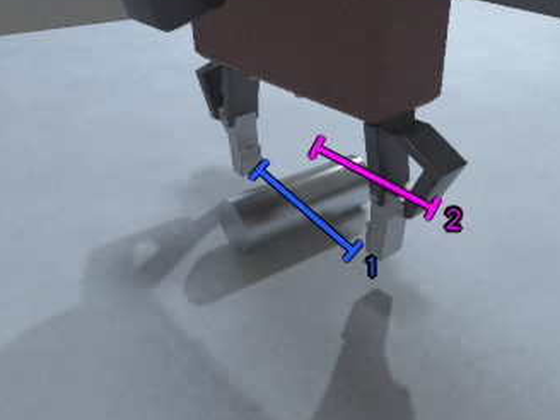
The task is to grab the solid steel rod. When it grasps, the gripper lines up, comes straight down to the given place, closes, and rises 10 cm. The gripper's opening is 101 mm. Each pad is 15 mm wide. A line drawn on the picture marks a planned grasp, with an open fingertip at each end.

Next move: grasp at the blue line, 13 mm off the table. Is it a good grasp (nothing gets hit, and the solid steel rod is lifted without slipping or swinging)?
Yes
